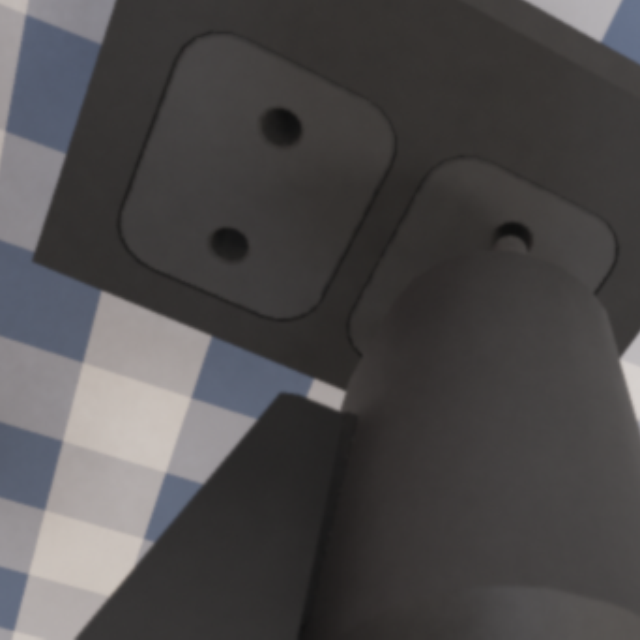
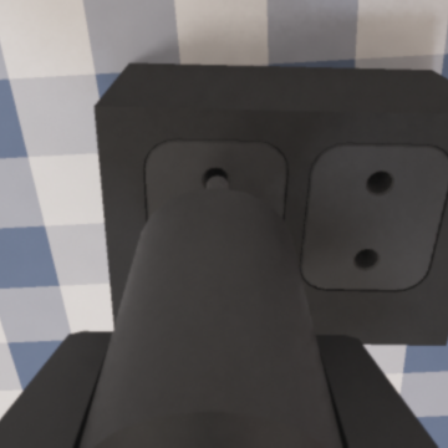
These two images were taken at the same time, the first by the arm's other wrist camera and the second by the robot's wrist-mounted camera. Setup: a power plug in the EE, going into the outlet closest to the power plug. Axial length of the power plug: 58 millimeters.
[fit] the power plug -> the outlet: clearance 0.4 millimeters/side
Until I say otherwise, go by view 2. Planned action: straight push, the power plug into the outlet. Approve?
Yes. It's lined up and straight, so guide it straight in.
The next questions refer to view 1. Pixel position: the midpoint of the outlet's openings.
(479, 293)
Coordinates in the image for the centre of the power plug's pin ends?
(476, 302)
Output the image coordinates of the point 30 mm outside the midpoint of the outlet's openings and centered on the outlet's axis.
(476, 449)
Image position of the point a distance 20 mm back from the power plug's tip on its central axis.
(474, 399)
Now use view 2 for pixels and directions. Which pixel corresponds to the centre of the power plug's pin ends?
(216, 225)
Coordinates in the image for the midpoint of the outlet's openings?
(215, 219)
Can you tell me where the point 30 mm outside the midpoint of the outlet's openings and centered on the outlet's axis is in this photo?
(212, 324)
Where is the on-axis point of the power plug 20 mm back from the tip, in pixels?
(215, 290)
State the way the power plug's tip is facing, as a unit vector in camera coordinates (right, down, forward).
[0.00, -0.40, 0.92]
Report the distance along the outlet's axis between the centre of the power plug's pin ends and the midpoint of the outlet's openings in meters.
0.0025 m
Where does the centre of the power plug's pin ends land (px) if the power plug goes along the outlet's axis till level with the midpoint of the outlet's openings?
(216, 219)
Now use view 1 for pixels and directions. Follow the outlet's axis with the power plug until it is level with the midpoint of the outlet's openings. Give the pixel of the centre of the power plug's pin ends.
(476, 293)
